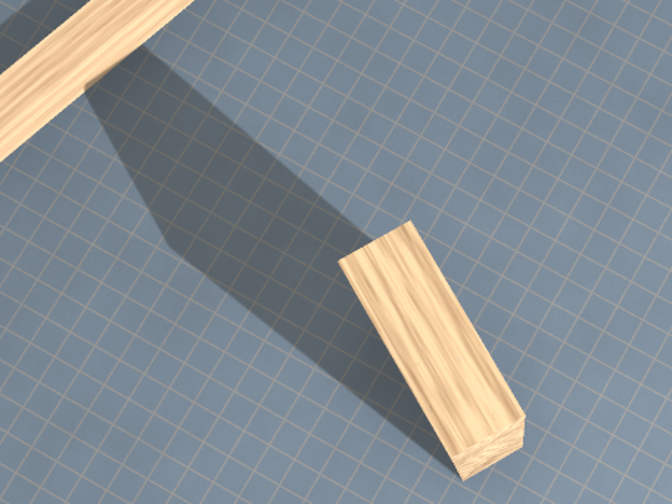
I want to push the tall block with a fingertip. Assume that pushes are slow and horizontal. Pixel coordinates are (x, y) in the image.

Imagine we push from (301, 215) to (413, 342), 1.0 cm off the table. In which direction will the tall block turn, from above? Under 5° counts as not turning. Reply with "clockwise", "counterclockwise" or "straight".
straight
